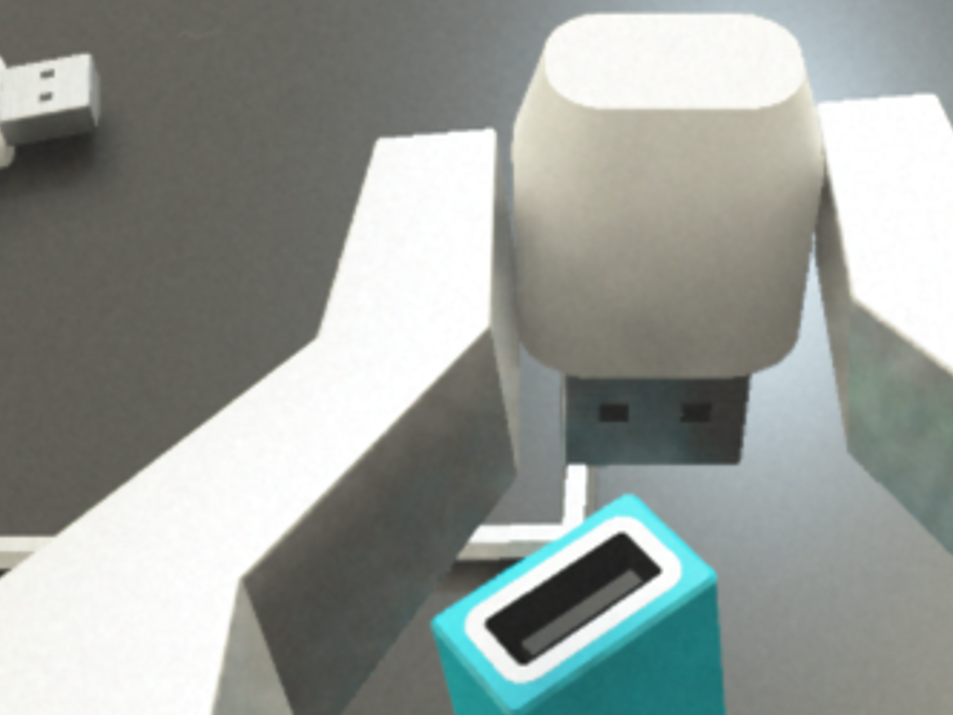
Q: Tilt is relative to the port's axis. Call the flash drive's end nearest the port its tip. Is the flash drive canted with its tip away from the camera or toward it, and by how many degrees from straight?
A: Tip away from the camera, 3°
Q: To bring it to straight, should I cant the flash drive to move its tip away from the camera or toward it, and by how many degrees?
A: Tip toward the camera, 3°
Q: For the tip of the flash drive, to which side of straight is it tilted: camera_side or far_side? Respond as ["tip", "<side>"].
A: ["tip", "far_side"]
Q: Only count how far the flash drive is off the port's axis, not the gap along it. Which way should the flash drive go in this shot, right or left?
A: It should go left.
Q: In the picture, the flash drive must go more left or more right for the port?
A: More left
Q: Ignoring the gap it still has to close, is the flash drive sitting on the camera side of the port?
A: No
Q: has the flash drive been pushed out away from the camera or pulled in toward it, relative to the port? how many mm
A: pushed out away from the camera, 3.2 mm
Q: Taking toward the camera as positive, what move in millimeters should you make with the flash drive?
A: 3.2 mm
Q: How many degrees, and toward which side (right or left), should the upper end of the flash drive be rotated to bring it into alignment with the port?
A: 6° to the left
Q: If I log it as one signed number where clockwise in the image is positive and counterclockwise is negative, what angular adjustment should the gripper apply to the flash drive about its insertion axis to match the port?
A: -35°
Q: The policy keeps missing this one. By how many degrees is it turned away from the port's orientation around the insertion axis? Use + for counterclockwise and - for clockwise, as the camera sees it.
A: -35°
